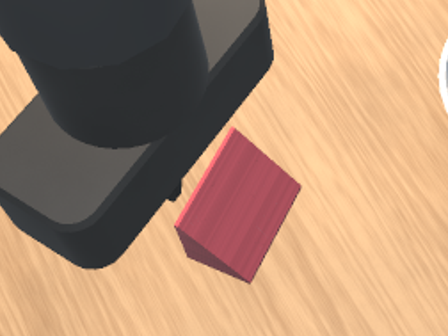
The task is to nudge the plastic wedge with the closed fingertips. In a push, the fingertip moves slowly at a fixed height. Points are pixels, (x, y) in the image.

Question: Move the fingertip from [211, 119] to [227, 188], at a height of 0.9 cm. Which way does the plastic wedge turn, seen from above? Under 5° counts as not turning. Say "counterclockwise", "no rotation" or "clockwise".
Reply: clockwise
